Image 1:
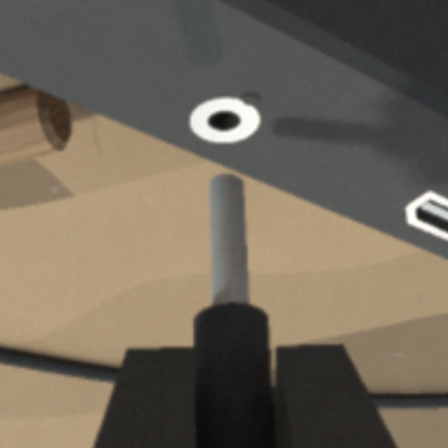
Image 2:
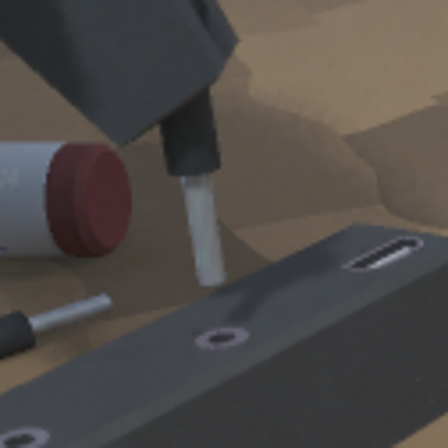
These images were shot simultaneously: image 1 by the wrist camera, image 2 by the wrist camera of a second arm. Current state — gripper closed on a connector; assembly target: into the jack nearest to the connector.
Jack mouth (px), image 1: (224, 120)
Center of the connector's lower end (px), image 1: (226, 180)
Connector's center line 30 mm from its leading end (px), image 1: (234, 426)
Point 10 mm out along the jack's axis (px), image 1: (226, 189)
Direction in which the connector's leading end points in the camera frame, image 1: [-0.01, -0.79, 0.61]
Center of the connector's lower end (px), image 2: (213, 284)
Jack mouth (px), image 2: (222, 338)
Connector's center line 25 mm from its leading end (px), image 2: (186, 122)
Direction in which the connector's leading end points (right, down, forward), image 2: [0.09, 0.92, 0.38]
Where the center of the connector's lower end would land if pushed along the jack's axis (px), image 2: (221, 338)
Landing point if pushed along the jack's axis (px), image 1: (224, 120)
